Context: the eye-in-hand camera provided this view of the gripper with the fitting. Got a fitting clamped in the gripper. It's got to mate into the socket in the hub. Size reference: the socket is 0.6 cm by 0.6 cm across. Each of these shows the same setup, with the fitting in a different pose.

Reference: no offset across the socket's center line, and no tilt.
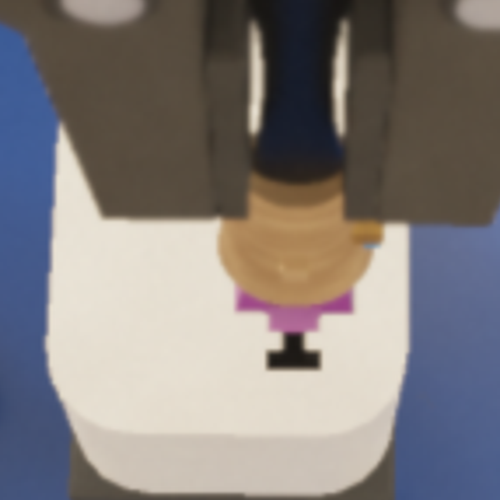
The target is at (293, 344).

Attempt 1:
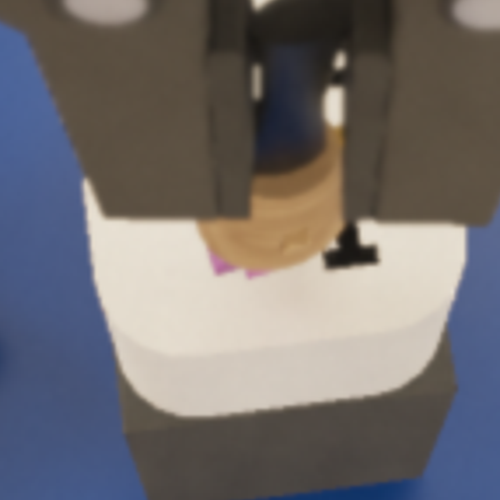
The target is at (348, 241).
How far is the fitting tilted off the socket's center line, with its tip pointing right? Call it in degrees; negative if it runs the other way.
-3
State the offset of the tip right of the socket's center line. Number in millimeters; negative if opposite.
-9
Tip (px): (263, 249)
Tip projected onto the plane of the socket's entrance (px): (263, 257)

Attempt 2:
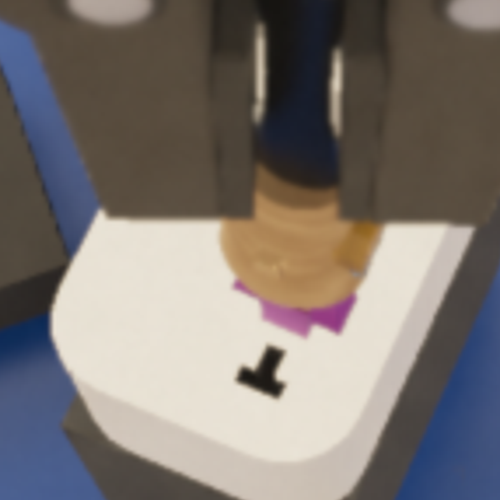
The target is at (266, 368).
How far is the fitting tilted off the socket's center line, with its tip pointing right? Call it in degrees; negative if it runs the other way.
-3
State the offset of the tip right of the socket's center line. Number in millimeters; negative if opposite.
4
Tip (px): (294, 308)
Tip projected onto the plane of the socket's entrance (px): (304, 384)

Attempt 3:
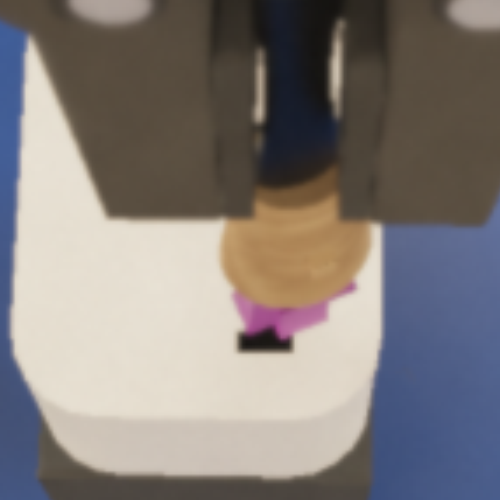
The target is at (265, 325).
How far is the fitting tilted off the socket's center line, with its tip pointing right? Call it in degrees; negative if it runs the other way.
0
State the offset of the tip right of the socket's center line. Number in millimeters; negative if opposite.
3
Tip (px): (294, 308)
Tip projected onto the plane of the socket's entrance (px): (294, 326)

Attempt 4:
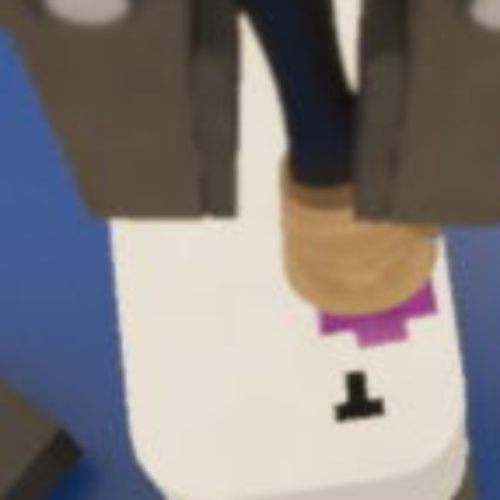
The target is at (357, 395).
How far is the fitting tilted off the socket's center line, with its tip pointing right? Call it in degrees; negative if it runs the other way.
2
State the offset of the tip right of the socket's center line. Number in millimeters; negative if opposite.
4
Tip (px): (380, 322)
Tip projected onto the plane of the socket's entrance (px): (392, 391)

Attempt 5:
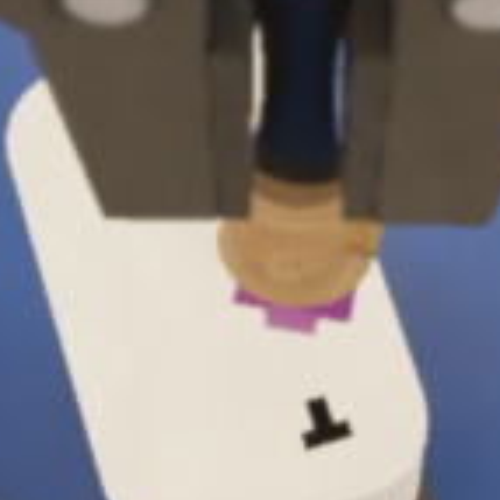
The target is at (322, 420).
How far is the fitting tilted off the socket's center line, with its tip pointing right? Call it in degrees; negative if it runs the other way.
-2
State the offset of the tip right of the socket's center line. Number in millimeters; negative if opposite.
-2
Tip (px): (294, 308)
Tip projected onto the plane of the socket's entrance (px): (302, 394)

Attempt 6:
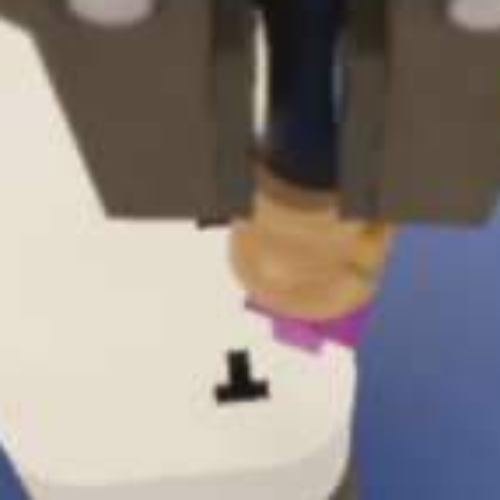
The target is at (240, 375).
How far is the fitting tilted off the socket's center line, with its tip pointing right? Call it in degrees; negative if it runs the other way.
1
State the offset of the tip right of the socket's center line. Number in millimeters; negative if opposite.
7
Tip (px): (305, 327)
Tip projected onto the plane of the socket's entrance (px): (304, 356)

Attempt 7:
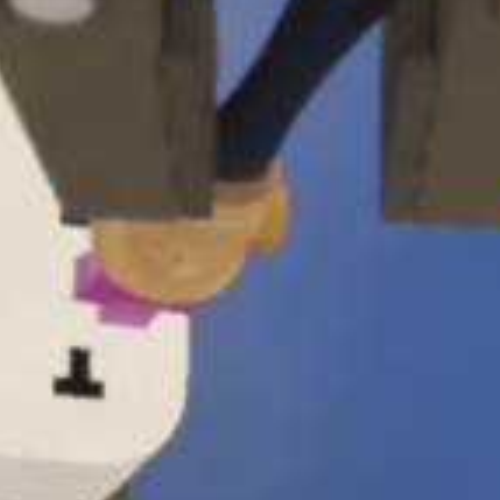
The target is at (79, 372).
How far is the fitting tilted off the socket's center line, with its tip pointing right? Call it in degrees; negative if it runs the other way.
0
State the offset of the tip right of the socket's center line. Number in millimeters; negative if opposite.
0
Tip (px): (121, 302)
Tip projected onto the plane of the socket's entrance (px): (80, 359)
